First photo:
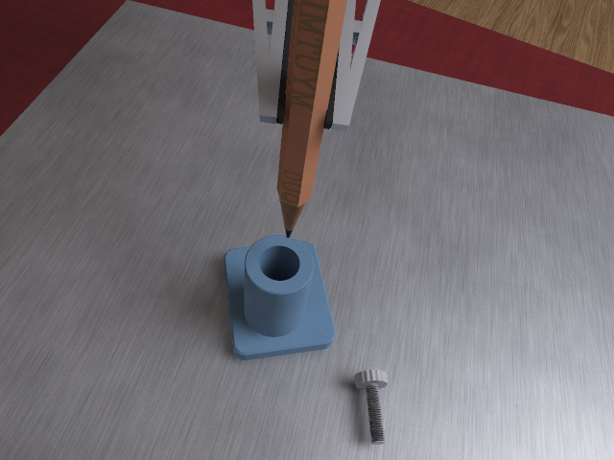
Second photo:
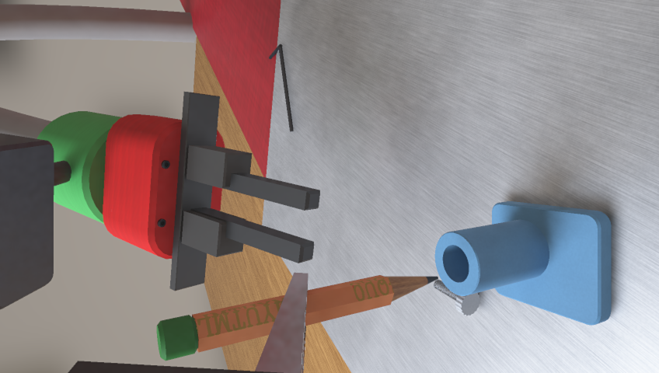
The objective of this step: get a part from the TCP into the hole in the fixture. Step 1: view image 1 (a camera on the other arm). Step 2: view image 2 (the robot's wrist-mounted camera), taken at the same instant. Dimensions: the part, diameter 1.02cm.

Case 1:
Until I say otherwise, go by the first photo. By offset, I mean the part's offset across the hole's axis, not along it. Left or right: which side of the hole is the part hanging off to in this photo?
right
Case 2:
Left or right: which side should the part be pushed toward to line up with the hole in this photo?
left
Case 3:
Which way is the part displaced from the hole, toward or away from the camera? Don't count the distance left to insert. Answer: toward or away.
away
